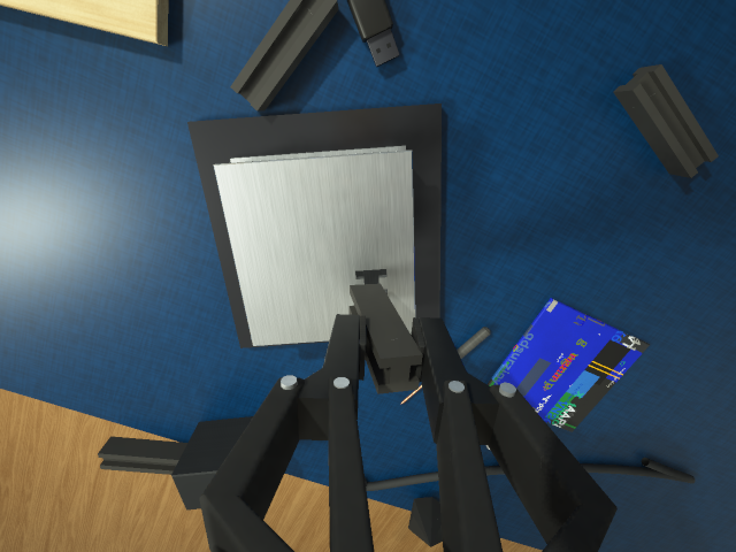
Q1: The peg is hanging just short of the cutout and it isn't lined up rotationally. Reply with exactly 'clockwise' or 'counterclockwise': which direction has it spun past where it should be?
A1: clockwise
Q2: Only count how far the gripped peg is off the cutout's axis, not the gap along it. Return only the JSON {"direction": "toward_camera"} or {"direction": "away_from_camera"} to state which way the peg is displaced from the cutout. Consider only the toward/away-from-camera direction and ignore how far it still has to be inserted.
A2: {"direction": "away_from_camera"}
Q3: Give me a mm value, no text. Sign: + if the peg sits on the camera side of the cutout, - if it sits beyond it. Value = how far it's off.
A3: -2.4
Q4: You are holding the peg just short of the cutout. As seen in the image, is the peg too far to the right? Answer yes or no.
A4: No
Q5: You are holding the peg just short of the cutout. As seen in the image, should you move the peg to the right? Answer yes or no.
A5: Yes
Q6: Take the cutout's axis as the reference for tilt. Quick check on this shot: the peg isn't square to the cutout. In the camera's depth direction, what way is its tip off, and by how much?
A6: Toward the camera, 2°
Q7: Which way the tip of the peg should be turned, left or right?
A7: It should be turned to the right.
